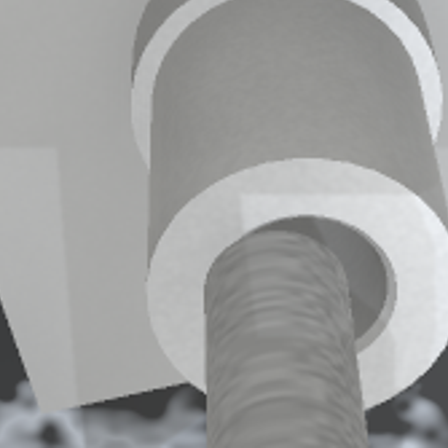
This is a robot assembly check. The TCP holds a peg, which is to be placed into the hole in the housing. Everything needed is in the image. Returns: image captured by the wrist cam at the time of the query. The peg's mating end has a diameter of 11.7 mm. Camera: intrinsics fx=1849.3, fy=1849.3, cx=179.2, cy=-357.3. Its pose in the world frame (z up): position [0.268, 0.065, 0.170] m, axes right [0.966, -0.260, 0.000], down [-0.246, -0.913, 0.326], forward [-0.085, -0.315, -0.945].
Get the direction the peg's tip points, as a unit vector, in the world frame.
[0.00, 0.00, -1.00]
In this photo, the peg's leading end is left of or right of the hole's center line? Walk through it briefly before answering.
Tip at (275, 291), hole at (304, 293)
Gap along the axis ≈ 2.4 mm
Pushed straight in, it lands at (274, 272)
Its miss has a component of 27.9 px left
Scale that way ≈ 12.12 px/mm
Offset = 27.9 / 12.12 = 2.3 mm
=> Left
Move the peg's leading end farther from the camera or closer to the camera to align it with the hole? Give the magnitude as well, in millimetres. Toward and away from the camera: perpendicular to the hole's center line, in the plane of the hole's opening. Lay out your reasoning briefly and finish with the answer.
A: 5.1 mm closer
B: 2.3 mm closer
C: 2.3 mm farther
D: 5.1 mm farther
Tip at (275, 291), hole at (304, 293)
Gap along the axis ≈ 2.4 mm
Pushed straight in, it lands at (274, 272)
Its miss has a component of 23.3 px closer to the camera
Scale that way ≈ 10.08 px/mm
Offset = 23.3 / 10.08 = 2.3 mm
=> C
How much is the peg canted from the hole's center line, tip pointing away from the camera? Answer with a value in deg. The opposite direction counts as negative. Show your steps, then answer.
If it were straight, the peg would be seen about 38° from end-on
It's seen about 38° from end-on
Its back end leans 38 - 38 = 0°
=> 0
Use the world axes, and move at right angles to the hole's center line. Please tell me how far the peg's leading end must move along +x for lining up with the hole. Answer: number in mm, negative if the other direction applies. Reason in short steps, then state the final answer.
Move right ≈ 2.3 mm, along [0.99, -0.17, 0.00]
Move farther from the camera ≈ 2.3 mm, along [-0.17, -0.99, 0.00]
x: 2.3 × 0.99 + 2.3 × -0.17 = 1.9 mm
=> +1.9
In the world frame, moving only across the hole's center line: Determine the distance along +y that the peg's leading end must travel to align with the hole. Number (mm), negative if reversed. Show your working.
Move right ≈ 2.3 mm, along [0.99, -0.17, 0.00]
Move farther from the camera ≈ 2.3 mm, along [-0.17, -0.99, 0.00]
y: 2.3 × -0.17 + 2.3 × -0.99 = -2.7 mm
=> -2.7
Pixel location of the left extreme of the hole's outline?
(220, 299)
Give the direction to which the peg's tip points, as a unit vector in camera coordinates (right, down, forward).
[0.00, -0.33, 0.95]
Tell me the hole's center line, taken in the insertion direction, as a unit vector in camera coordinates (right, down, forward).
[0.00, -0.33, 0.95]
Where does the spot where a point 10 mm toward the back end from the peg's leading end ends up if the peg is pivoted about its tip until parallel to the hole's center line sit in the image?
(282, 377)
